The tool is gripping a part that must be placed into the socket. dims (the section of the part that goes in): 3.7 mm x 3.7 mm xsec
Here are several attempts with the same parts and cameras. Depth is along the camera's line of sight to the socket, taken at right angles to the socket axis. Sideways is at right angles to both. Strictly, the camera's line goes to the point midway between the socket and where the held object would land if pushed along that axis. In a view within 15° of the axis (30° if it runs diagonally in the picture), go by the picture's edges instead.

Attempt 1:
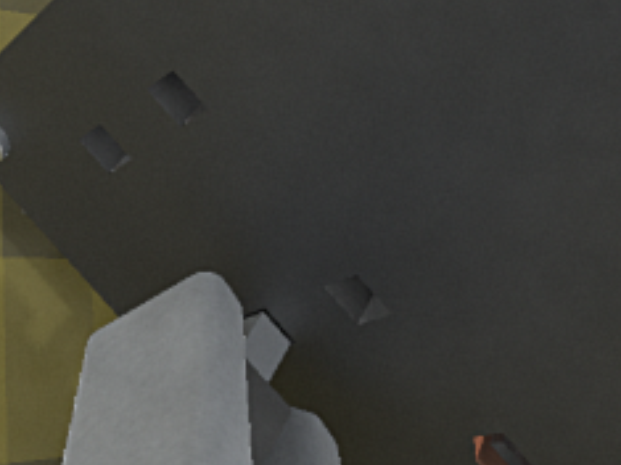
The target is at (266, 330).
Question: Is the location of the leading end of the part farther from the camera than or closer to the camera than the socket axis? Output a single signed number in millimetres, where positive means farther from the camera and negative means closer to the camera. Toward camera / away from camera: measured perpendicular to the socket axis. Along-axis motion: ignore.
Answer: 0.1

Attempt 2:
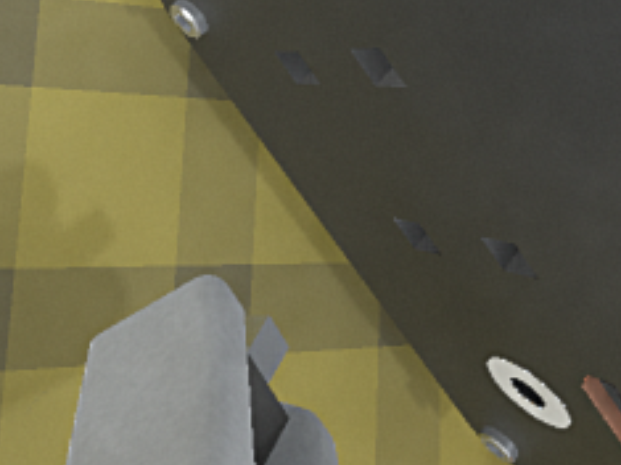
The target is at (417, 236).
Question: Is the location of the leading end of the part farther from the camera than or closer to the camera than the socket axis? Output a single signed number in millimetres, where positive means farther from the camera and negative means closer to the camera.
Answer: -5.0

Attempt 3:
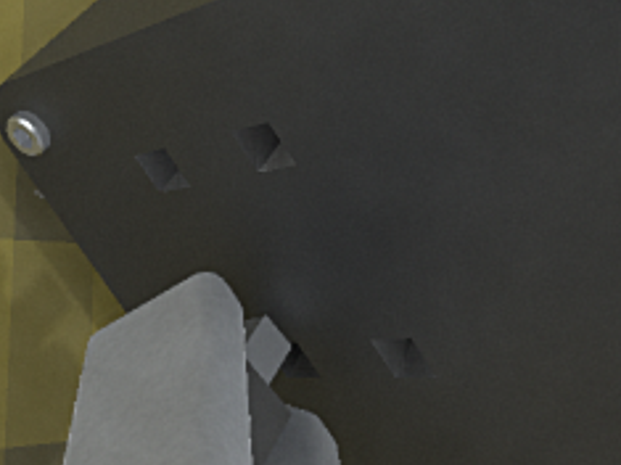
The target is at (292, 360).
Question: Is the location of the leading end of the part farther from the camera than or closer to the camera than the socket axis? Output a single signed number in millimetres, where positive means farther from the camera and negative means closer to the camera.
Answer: -2.9

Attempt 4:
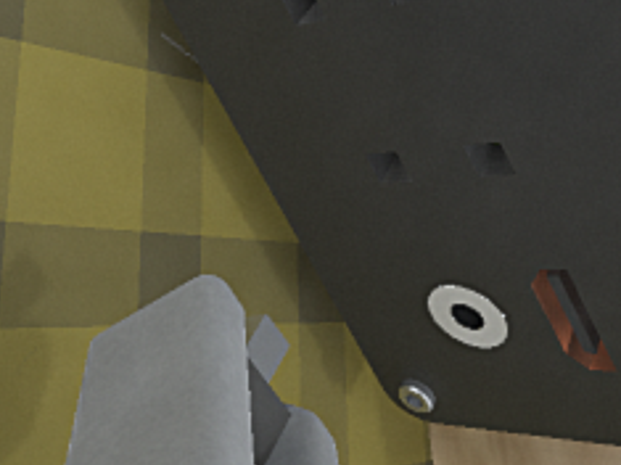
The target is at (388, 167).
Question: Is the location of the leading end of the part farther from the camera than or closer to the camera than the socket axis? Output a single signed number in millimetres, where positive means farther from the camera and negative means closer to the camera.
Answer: -4.2

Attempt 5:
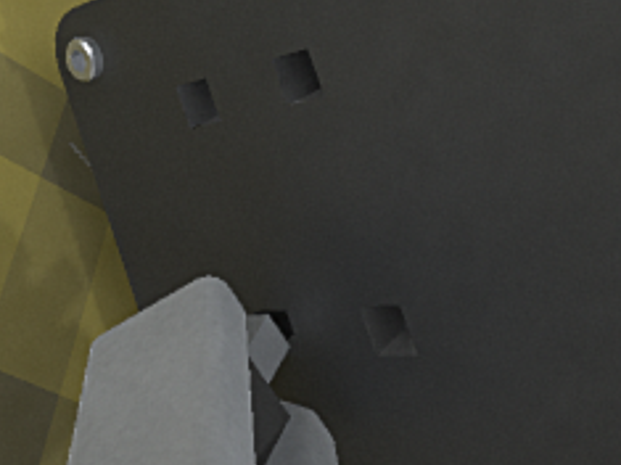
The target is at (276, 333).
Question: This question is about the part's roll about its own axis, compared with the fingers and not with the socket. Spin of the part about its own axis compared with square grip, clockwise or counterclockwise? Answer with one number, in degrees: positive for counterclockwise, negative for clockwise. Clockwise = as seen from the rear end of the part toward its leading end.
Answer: 0
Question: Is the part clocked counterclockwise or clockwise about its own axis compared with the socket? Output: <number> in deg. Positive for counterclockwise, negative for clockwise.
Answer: 1

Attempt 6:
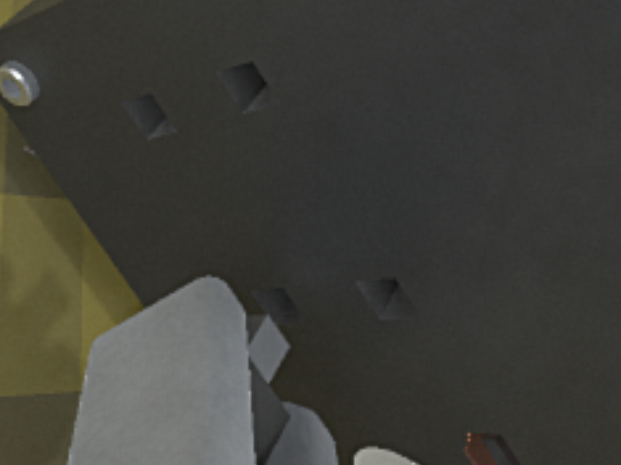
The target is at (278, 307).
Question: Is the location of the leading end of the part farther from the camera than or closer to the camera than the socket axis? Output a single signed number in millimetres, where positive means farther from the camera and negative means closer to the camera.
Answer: 0.0

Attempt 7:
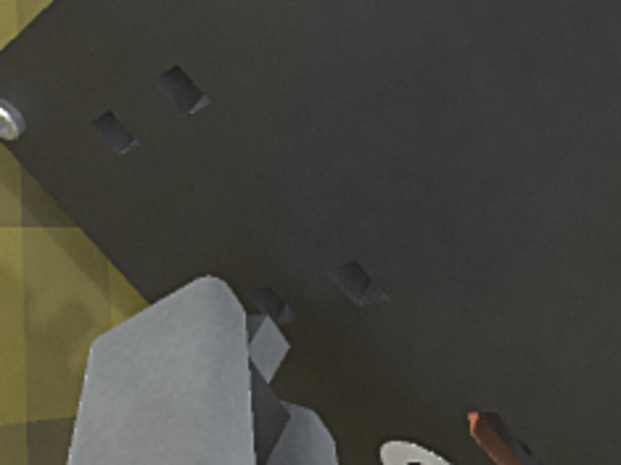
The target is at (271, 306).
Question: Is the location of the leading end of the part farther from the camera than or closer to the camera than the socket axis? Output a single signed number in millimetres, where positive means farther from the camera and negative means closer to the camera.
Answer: -1.3

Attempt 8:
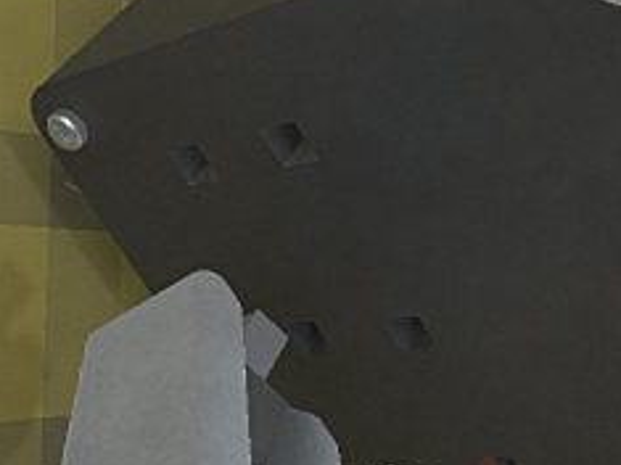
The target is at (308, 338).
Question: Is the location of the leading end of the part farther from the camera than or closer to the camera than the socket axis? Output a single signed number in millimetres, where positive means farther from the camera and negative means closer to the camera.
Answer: -9.7
